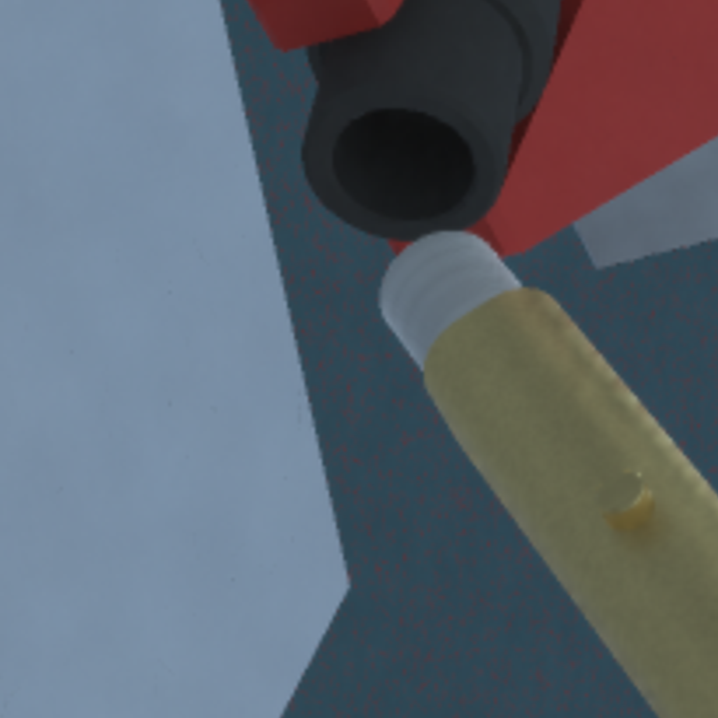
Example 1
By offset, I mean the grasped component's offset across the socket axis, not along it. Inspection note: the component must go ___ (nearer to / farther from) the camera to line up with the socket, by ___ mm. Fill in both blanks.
Nearer to, 2.4 mm
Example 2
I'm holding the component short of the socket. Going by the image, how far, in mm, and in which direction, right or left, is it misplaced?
2.9 mm, right
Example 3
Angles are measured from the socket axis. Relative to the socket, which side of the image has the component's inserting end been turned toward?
Left
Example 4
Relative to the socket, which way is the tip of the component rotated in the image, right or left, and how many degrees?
Left, 29 degrees
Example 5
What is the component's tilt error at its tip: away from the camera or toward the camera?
The tip is off by 12° away from the camera.
